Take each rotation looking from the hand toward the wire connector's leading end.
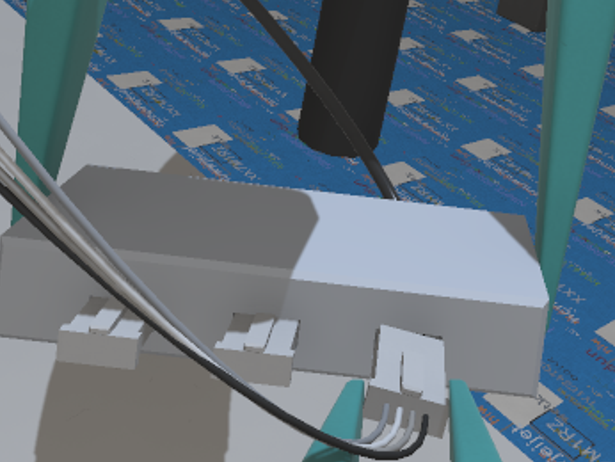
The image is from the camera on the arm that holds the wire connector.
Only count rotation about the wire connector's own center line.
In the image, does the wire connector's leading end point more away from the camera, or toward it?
away
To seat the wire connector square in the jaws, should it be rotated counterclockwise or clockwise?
counterclockwise
